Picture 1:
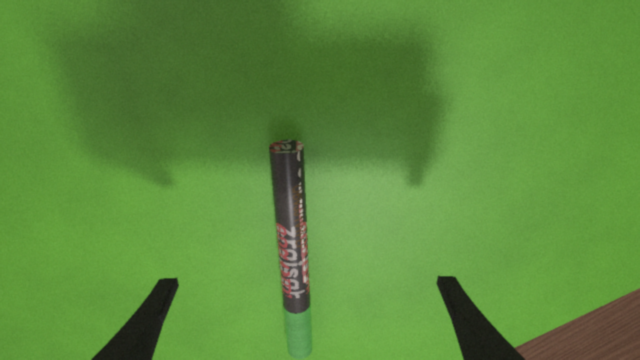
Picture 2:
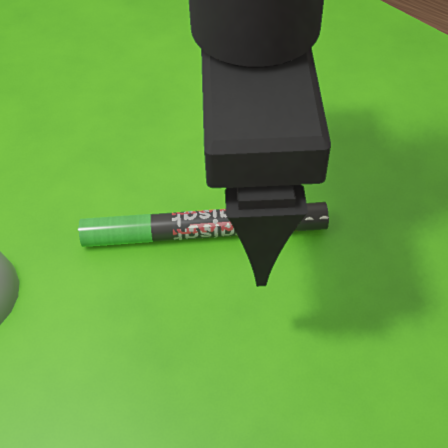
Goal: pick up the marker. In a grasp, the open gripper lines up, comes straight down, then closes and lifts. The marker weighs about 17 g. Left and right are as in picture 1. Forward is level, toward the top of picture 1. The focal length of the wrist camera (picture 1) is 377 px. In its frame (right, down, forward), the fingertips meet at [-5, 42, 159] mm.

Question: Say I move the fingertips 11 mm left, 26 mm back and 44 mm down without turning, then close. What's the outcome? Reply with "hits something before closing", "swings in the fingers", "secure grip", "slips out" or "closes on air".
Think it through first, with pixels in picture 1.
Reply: Open fingertips: [190, 260] and [387, 259]
Their height above the table: 5 mm
Way in: clear.
The fingers overlap it by 11 mm from their tips.
Width at the pads: 15 mm
Once gripped, the pads press on it head-on.
Weight: about 17 g
Center of mass: [294, 264], 0 mm horizontally from the middle of where it's gripped
The pads can hold that.
Answer: secure grip
